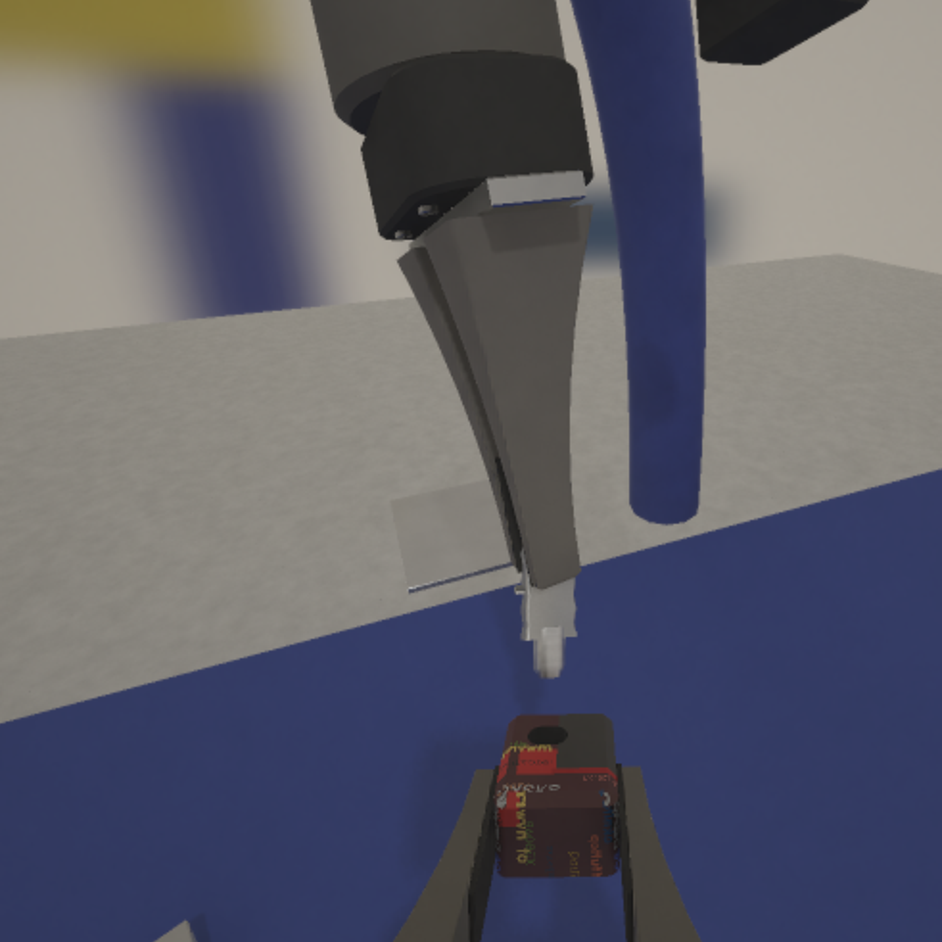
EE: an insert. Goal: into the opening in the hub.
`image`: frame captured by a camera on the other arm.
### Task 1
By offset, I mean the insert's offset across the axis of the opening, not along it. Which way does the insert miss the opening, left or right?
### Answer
right

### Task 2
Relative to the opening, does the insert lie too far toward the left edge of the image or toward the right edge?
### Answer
It lies too far toward the right edge.

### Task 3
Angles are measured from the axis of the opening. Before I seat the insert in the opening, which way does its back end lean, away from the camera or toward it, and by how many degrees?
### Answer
Away from the camera, by 20 degrees.

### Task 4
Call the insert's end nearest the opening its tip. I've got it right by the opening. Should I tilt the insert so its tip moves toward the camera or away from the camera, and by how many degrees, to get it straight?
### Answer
Tip away from the camera, 20°

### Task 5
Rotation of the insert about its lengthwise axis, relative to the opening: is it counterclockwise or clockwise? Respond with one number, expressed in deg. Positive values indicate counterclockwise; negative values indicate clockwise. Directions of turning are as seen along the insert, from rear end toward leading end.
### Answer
26

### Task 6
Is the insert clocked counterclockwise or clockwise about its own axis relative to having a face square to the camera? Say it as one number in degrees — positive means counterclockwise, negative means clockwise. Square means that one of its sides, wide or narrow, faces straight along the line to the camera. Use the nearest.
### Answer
23

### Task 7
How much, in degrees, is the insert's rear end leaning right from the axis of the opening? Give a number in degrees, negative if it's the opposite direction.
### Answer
2

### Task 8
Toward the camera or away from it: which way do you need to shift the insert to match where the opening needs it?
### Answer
Toward

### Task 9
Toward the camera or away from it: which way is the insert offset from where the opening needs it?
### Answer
Away
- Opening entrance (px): (547, 735)
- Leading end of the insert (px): (549, 676)
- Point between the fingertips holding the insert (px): (545, 571)
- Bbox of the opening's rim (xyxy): [527, 726, 567, 745]
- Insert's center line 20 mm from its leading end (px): (548, 601)
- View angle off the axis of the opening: 56°
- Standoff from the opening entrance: 8.3 mm
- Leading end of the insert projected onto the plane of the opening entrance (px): (550, 704)
